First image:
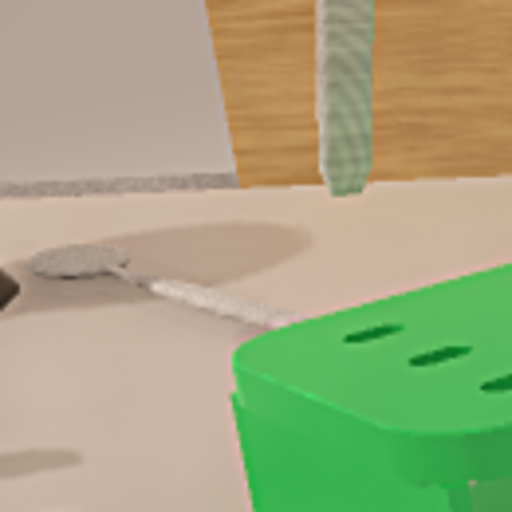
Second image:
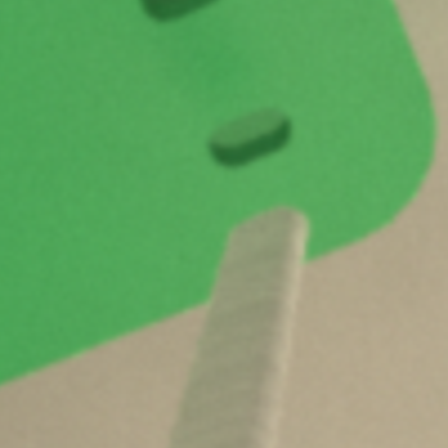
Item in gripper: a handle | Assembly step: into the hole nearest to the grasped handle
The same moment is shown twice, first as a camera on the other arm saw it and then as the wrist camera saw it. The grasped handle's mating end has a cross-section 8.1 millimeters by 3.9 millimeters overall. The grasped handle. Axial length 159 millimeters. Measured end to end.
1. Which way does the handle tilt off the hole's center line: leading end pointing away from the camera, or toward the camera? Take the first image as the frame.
Away

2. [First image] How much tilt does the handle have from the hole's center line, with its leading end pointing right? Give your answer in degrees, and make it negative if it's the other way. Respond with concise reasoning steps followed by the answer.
Leading end at [345, 193]
20 mm back along its center line: [345, 50]
If it were straight, that would be at [321, 49]
The difference has a component of 22.9 px right
At about 7.34 px/mm, that's 22.9 / 7.34 = 3.1 mm
Its rear end leans asin(3.1 / 20) = 9° that way, so its leading end points left
=> -9

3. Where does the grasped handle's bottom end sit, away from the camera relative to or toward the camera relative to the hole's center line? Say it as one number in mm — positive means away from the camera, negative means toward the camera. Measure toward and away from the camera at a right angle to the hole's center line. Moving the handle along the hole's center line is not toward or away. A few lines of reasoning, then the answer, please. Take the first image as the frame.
The first image: leading end at [345, 193], hole at [373, 333]
The second image: leading end at [270, 222], hole at [249, 138]
Let g be the gap along the axis, d the offset away from the first image's camera, and s the offset to the right in the first image
s ≈ -0.7 mm
In the first image it looks 20.1 mm out along the axis: 0.97 g + 0.26 d = 20.1
In the second image it looks 8.7 mm out along the axis: 0.36 g + 0.9 d - 0.24 s = 8.7
Solving: g = 20.4 mm, d = 1.3 mm
=> 1.3

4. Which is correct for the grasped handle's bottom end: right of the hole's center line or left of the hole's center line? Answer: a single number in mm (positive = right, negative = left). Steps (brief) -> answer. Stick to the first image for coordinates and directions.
Leading end at [345, 193], hole at [373, 333]
Gap along the axis ≈ 20.4 mm
Pushed straight in, it lands at [368, 332]
Its miss has a component of 4.7 px left
Scale that way ≈ 6.91 px/mm
Offset = 4.7 / 6.91 = 0.7 mm
=> -0.7

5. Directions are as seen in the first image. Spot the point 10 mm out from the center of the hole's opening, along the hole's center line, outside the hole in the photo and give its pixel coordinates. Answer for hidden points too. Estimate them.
[362, 266]

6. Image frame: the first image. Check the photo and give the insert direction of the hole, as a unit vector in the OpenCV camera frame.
[0.11, 0.92, 0.37]

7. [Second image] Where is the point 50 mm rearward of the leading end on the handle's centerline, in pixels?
[224, 426]

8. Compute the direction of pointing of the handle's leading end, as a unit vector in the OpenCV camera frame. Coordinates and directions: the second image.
[0.16, -0.28, 0.95]

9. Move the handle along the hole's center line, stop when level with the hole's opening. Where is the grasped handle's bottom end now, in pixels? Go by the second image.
[254, 148]

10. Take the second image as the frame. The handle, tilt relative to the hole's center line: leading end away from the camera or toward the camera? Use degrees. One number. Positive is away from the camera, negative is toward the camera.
8
